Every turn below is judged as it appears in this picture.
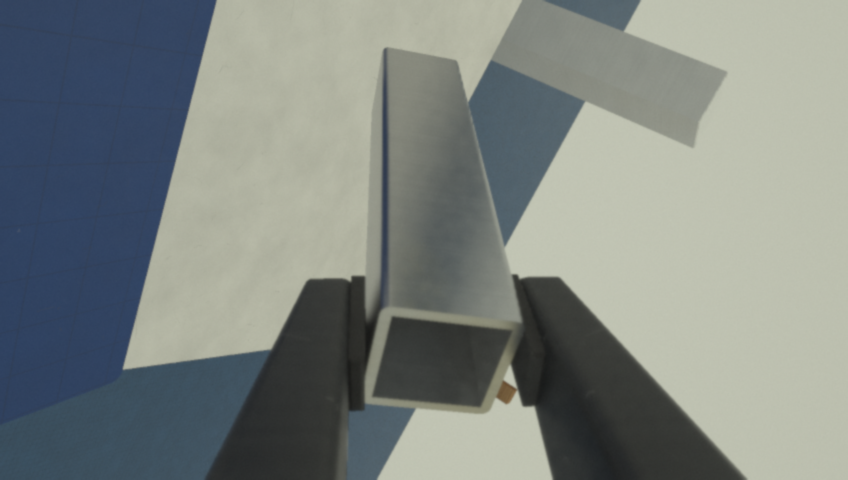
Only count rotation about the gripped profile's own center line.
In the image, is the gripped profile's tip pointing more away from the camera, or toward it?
away

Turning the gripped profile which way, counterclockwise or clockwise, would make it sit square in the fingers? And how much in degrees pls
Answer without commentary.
9° counterclockwise
